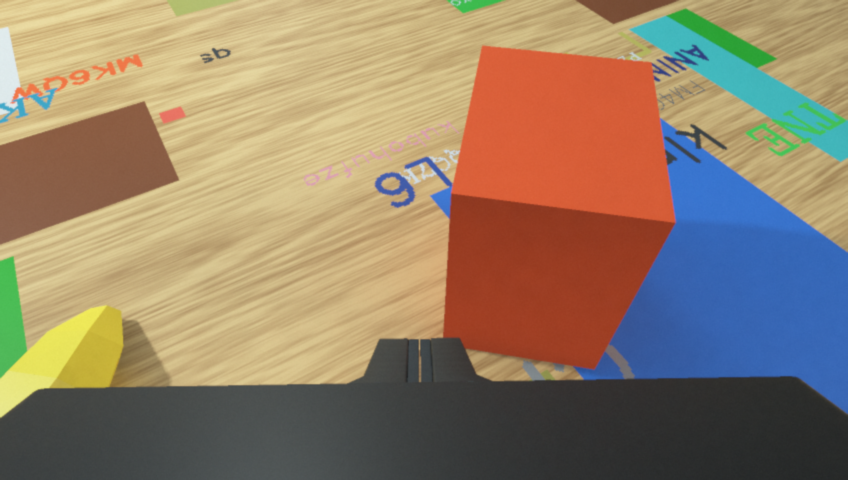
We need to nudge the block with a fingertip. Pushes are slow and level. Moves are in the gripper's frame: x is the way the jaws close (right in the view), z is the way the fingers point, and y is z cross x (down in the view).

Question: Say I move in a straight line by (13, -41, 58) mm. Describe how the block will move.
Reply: It slides, and turns clockwise by about 35° (seen from above).
